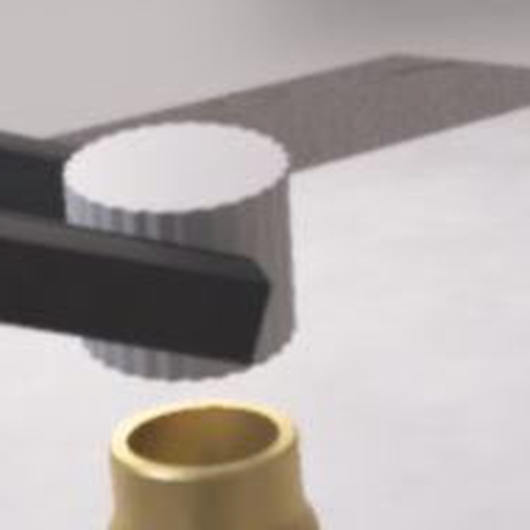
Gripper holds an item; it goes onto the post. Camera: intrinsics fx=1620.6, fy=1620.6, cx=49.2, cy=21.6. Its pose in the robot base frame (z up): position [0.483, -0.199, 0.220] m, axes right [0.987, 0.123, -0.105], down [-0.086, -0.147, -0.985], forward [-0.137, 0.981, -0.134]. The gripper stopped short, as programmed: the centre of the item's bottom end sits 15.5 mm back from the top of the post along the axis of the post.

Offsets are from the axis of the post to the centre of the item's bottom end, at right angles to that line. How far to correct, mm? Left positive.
-0.7 mm

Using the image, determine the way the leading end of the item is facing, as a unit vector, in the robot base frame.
[-0.03, 0.16, -0.99]

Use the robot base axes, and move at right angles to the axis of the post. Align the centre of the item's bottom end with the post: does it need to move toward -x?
No

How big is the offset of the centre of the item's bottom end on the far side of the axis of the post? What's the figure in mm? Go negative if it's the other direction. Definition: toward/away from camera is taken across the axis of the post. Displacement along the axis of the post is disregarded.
6.0

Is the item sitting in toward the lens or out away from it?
out

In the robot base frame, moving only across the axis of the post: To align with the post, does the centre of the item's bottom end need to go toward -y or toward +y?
-y

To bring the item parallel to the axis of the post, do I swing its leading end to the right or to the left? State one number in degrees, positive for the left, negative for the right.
-1

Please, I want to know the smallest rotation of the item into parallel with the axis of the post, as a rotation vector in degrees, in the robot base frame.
[-9, -2, 0]

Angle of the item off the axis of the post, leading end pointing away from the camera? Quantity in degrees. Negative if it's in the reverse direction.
10
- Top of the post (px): [202, 434]
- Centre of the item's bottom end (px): [187, 326]
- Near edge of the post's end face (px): [206, 472]
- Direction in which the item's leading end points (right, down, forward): [0.09, 0.95, 0.30]
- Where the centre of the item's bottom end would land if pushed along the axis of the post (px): [196, 420]
